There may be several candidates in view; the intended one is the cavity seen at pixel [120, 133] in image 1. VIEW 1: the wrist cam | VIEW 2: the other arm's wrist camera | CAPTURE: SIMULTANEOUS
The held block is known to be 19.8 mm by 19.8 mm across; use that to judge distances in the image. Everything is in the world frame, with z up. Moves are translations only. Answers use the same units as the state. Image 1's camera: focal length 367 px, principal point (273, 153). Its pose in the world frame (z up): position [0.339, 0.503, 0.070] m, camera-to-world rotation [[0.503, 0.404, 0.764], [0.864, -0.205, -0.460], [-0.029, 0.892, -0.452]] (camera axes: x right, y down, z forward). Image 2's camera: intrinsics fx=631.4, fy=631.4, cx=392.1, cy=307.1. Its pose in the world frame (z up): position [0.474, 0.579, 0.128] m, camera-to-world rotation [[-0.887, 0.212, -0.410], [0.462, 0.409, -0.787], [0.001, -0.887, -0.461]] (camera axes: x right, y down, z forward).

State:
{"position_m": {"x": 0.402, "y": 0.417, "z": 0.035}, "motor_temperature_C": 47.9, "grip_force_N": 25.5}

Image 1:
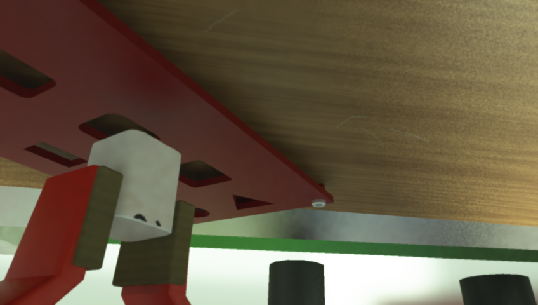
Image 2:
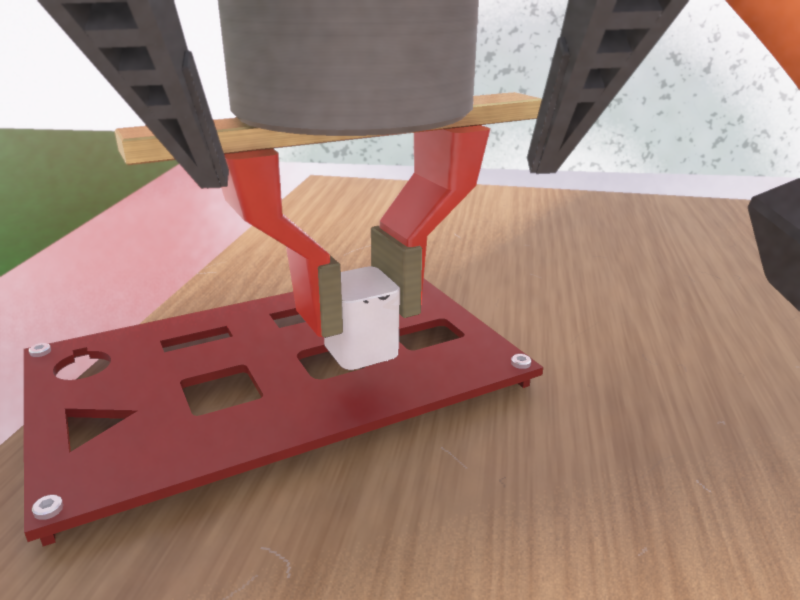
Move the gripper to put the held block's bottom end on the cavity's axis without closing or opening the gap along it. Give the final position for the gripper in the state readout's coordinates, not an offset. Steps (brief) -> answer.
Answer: Now at {"x": 0.402, "y": 0.417, "z": 0.035}
Move by {"x": 0.004, "y": -0.017, "z": 0.000}
x: 0.402 + 0.004 = 0.406
y: 0.417 - 0.017 = 0.400
z: 0.035 + 0.000 = 0.035
So: {"x": 0.406, "y": 0.400, "z": 0.035}
